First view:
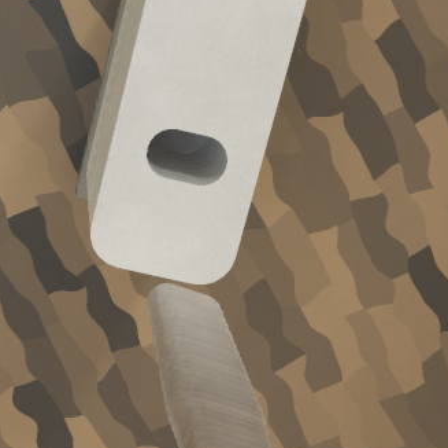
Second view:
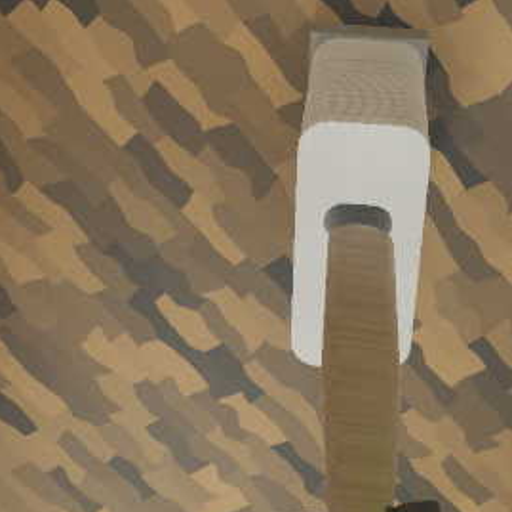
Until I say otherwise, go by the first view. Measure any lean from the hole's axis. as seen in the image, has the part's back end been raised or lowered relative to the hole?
it's been raised.
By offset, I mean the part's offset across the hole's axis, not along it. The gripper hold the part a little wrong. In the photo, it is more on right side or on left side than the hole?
Left side
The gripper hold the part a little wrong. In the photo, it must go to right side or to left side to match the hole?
Right side
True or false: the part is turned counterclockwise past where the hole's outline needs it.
False
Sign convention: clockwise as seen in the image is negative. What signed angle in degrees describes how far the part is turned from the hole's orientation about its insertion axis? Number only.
-6
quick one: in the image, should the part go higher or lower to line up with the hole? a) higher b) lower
a
